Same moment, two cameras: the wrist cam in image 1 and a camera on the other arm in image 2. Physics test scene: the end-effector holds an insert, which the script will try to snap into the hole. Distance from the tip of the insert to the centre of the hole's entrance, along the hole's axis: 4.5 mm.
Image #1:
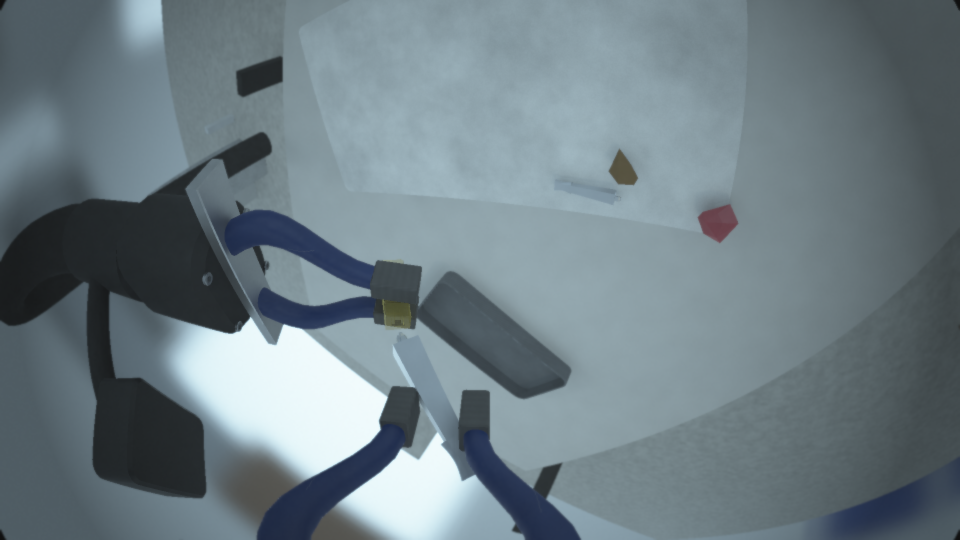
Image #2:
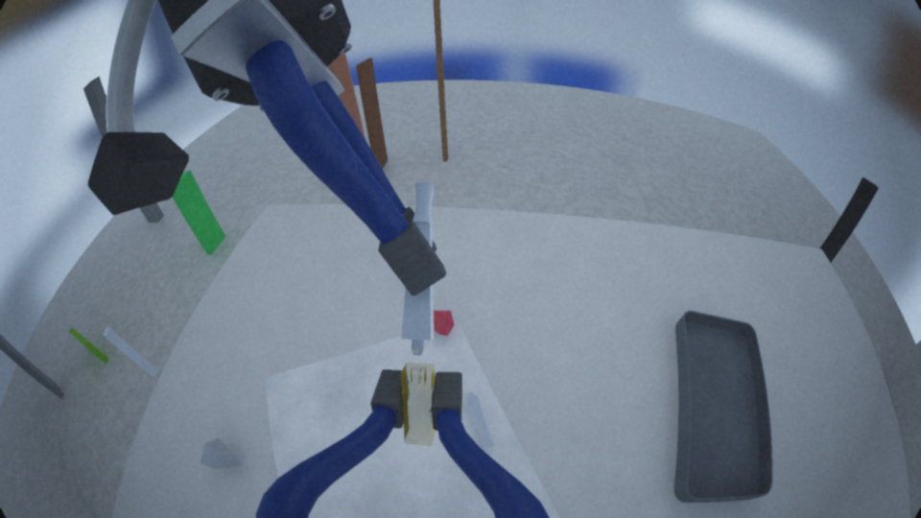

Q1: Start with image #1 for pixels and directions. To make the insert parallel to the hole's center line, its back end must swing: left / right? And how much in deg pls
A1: Left, 16 degrees

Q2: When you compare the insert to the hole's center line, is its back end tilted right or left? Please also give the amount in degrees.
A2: Right, 16 degrees

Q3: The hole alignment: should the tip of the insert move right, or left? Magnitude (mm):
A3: Left, 0.1 mm
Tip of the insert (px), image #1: [399, 333]
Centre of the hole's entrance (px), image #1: [398, 323]
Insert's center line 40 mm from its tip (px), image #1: [451, 432]
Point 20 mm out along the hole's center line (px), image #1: [405, 373]
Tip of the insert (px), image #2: [417, 355]
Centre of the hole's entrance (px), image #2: [418, 368]
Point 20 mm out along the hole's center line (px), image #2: [417, 307]
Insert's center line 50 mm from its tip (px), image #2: [423, 204]
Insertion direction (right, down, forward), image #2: [-0.02, 1.00, 0.06]
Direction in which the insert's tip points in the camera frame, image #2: [-0.02, 0.98, -0.22]
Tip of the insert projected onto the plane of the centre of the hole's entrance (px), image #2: [418, 368]
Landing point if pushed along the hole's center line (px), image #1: [398, 323]

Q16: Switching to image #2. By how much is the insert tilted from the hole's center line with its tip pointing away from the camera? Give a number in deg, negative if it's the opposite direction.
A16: -16

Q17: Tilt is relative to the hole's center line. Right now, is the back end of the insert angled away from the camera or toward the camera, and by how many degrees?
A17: Away from the camera, 16 degrees
